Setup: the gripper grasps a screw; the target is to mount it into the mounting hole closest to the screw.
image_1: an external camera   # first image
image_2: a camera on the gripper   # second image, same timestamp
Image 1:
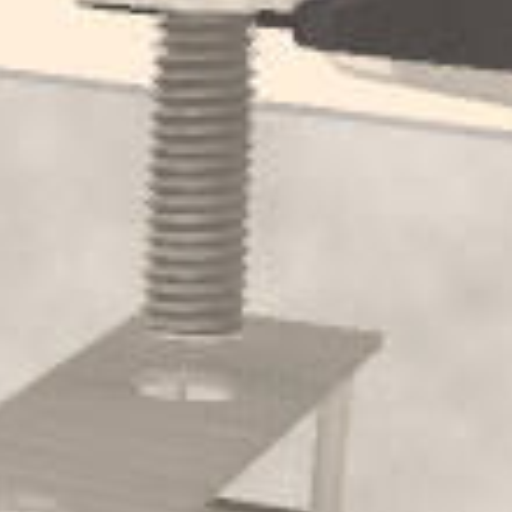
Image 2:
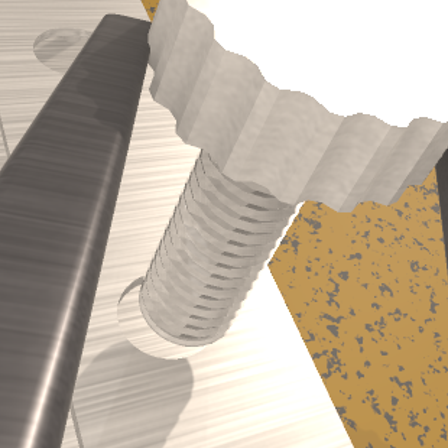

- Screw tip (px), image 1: (192, 335)
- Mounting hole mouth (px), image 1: (185, 385)
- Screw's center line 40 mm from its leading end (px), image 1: (204, 61)
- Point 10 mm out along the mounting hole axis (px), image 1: (190, 319)
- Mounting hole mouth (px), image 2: (168, 313)
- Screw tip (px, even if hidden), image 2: (186, 303)
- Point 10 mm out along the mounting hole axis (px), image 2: (181, 274)
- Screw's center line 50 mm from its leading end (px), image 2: (302, 76)
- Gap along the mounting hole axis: 0.68 cm
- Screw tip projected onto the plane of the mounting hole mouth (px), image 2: (177, 328)
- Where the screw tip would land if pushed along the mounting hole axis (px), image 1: (189, 379)
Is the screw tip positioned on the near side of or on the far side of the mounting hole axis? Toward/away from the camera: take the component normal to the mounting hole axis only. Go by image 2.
Near side
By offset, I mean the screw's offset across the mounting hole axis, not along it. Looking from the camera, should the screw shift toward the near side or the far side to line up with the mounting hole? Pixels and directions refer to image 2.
Far side
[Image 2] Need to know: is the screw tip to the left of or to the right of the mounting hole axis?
Right
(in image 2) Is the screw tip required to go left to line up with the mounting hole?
Yes
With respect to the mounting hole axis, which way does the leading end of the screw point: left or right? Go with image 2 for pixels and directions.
Left
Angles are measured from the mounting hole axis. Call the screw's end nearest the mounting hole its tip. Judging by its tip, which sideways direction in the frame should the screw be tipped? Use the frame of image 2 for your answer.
Right
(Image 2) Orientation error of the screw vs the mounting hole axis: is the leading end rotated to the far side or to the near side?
Far side
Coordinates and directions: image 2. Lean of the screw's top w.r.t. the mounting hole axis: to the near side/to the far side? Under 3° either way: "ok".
ok
